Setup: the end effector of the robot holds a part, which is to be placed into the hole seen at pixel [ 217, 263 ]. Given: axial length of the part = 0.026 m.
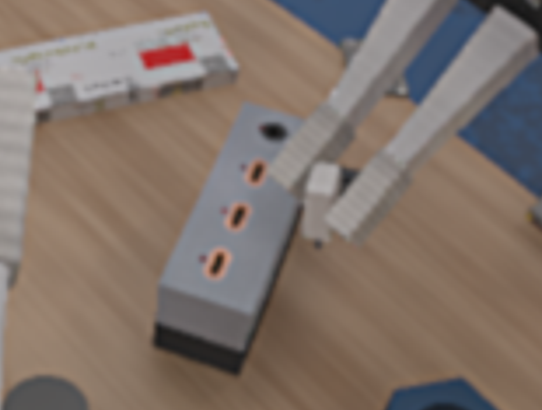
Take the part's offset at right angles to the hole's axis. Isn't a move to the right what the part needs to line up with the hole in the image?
No

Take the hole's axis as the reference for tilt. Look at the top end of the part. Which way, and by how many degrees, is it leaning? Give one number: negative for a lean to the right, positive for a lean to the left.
+7°

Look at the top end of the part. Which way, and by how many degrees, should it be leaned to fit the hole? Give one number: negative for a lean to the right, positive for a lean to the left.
-7°

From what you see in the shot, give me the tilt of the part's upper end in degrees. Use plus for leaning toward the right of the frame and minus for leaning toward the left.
-7°

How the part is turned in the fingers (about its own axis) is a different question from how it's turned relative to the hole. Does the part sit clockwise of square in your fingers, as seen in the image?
No

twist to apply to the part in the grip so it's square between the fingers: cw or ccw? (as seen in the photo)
cw

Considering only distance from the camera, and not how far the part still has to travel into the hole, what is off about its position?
It is too far from the camera

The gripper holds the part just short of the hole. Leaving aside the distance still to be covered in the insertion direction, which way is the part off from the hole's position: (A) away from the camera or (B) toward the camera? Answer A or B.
A
